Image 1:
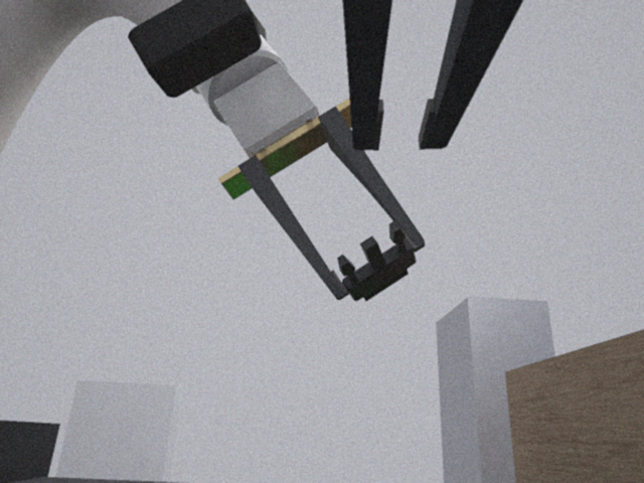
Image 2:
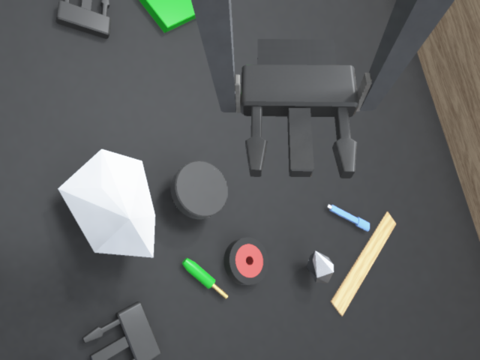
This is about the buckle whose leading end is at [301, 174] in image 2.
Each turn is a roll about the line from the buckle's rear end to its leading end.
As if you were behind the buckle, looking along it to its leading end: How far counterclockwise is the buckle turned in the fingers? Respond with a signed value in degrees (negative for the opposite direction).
0

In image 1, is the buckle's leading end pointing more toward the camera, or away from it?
toward

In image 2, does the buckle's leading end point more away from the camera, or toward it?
toward
